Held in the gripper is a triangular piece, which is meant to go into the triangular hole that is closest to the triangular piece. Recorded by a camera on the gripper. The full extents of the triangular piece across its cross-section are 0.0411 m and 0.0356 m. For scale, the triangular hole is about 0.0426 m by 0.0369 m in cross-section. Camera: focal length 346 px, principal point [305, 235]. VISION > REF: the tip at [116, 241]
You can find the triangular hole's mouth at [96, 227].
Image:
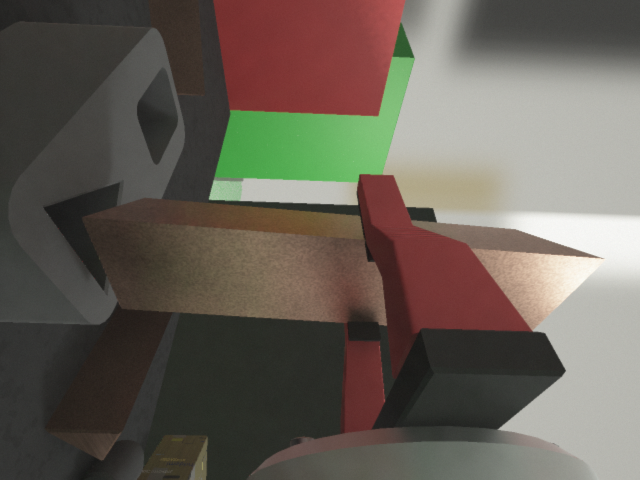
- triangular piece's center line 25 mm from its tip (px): [194, 247]
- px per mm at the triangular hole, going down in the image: 2.9
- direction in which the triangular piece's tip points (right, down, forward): [-0.99, -0.08, -0.07]
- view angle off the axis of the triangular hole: 60.0 degrees
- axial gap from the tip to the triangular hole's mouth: 10.8 mm
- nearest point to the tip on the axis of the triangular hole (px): [128, 228]
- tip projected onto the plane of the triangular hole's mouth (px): [82, 240]

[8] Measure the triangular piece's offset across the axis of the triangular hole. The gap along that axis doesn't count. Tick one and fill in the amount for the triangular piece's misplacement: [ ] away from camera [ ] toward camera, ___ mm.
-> Toward camera, 7.5 mm

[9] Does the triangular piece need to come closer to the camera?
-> No.

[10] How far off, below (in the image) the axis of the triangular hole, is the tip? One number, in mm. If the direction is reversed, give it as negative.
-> 4.3

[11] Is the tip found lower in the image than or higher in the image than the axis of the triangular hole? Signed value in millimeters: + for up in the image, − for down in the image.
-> -4.3

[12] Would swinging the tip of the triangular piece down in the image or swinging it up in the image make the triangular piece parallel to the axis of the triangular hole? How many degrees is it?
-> 2.5 degrees down

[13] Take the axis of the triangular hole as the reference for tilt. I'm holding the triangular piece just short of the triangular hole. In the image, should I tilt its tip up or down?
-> Down

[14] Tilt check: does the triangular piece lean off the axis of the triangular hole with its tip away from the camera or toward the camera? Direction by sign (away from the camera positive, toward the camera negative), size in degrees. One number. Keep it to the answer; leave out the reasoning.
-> -3.1

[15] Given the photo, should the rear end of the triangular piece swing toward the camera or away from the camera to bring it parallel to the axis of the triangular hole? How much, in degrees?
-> 3.1 degrees toward

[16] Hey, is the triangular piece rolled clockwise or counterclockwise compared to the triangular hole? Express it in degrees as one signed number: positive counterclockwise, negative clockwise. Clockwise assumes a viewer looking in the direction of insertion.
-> -5.1

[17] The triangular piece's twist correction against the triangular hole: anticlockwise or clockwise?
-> The twist correction is anticlockwise.
